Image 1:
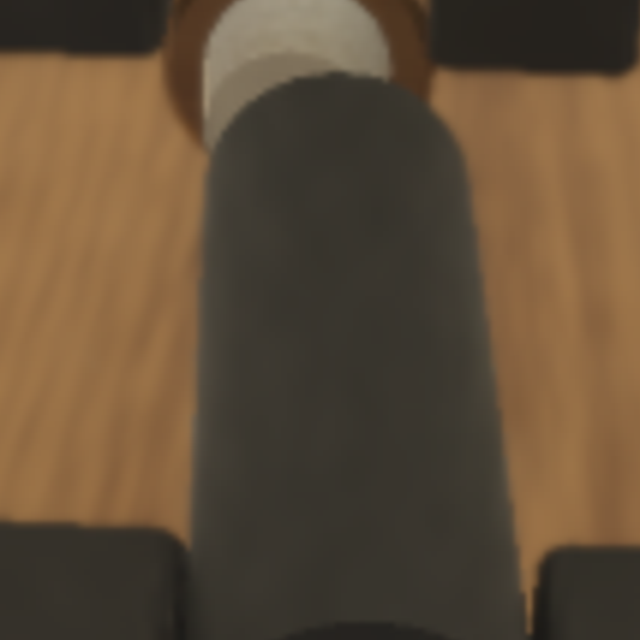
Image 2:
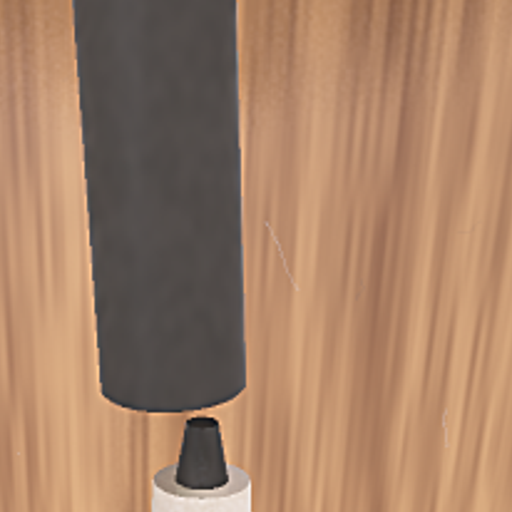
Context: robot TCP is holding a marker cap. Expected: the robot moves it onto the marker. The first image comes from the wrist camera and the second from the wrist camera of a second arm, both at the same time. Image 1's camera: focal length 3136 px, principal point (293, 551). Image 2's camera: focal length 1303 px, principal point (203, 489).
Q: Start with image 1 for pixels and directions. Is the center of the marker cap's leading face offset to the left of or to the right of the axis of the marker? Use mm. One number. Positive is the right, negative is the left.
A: +2.3
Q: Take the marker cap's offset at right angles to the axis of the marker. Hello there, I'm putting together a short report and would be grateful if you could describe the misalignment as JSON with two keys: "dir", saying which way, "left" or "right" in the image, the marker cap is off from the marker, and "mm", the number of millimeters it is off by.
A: {"dir": "right", "mm": 2.3}
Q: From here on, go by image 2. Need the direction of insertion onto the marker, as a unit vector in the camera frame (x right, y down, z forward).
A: [-0.01, 0.92, 0.40]
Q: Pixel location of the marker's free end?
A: (202, 422)
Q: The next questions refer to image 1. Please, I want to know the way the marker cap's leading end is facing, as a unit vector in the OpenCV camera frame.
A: [-0.01, -0.52, 0.85]
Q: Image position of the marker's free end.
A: (286, 178)
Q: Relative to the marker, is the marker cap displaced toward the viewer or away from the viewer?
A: Toward the viewer
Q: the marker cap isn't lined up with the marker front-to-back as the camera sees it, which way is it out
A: forward, toward the camera
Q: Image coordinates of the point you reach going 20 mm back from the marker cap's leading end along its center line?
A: (346, 413)
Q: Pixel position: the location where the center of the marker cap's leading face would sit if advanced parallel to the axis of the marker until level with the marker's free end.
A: (339, 163)
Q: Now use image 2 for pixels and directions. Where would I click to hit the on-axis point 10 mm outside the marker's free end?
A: (203, 302)
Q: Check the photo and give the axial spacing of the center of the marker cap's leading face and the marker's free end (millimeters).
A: 3.2 mm
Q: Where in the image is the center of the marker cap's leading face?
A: (173, 388)
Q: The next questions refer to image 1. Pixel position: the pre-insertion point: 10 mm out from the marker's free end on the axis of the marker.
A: (275, 278)
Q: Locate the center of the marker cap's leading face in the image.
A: (336, 193)
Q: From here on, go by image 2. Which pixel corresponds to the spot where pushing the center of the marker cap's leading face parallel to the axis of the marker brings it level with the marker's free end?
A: (173, 425)
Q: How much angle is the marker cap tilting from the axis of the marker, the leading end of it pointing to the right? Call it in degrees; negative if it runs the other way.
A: +2.7
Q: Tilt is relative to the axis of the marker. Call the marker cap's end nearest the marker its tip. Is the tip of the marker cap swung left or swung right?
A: It's swung right.
